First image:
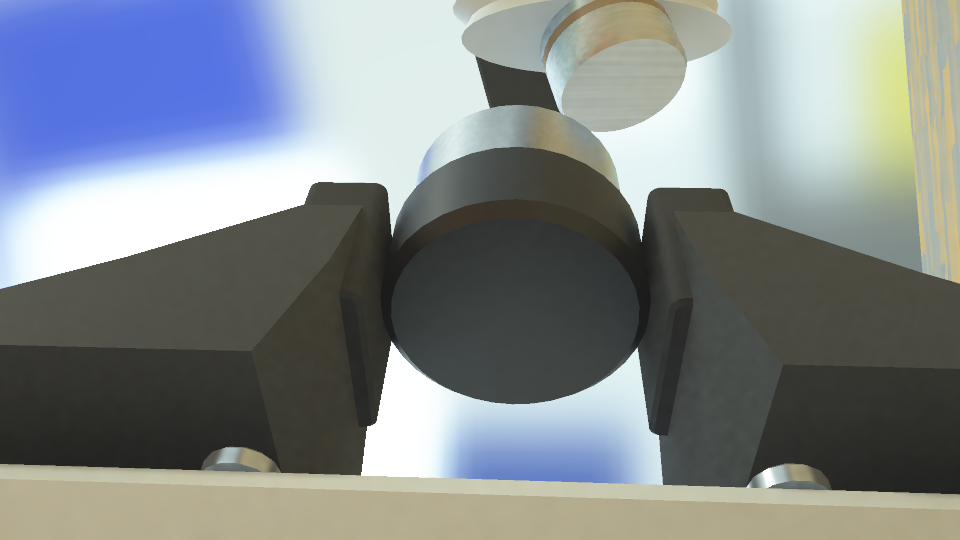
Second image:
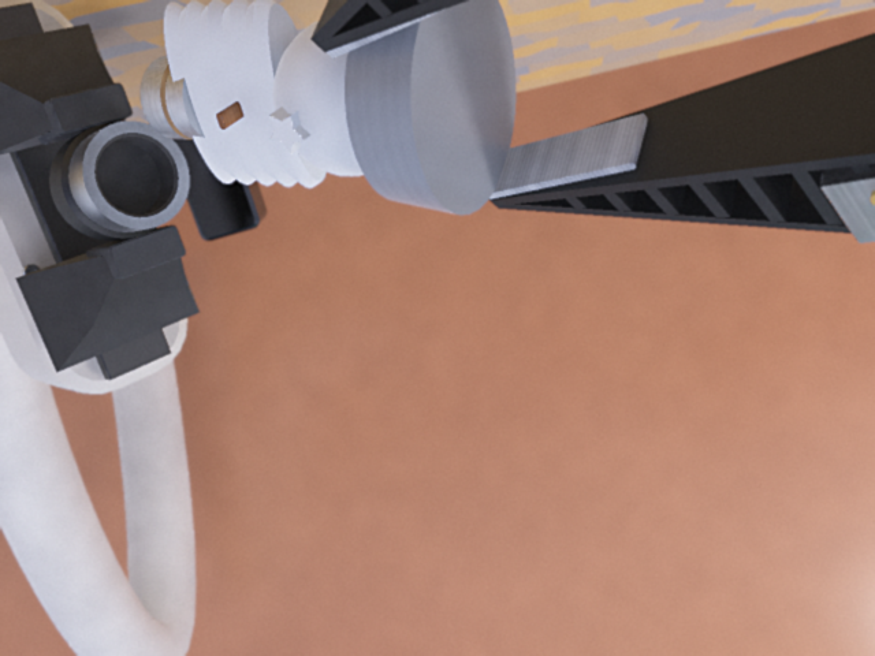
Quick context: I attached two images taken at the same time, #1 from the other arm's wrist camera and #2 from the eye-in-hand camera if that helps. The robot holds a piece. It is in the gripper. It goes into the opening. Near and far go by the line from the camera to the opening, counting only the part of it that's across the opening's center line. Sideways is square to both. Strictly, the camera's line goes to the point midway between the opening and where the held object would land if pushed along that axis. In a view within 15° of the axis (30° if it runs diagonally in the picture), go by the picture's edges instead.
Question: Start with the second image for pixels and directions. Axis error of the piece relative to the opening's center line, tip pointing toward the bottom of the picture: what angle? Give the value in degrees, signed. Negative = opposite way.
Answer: -16

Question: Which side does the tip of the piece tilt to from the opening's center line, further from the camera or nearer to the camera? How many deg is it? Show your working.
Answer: Tip at (169, 97)
50 mm back along its center line: (349, 96)
If it were straight, that would be at (271, 47)
The difference has a component of 65.2 px further from the camera
At about 4.24 px/mm, that's 65.2 / 4.24 = 15.4 mm
Its rear end leans asin(15.4 / 50) = 18° that way, so its tip points nearer to the camera
Answer: nearer, 18°

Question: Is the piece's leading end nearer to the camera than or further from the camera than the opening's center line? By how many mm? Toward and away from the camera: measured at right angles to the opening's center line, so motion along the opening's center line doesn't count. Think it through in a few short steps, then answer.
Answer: Tip at (169, 97), opening at (137, 175)
Gap along the axis ≈ 15.9 mm
Pushed straight in, it lands at (144, 109)
Its miss has a component of 35.2 px further from the camera
Scale that way ≈ 3.85 px/mm
Offset = 35.2 / 3.85 = 9.1 mm
Answer: further, 9.1 mm

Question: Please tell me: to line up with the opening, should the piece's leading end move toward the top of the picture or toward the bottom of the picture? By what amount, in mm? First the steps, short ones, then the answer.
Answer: Tip at (169, 97), opening at (137, 175)
Gap along the axis ≈ 15.9 mm
Pushed straight in, it lands at (144, 109)
Its miss has a component of 58.1 px toward the top of the picture
Scale that way ≈ 4.28 px/mm
Offset = 58.1 / 4.28 = 13.6 mm
Answer: down, 13.6 mm

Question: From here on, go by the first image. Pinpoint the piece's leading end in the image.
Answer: (623, 88)

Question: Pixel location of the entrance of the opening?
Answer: (516, 196)

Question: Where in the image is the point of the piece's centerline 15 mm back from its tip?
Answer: (593, 14)

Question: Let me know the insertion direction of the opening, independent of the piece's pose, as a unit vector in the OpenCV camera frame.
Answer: [-0.05, 0.63, -0.78]

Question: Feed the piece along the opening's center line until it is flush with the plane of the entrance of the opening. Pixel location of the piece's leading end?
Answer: (634, 146)

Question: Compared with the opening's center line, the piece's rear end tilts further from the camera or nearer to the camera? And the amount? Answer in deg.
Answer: nearer, 22°
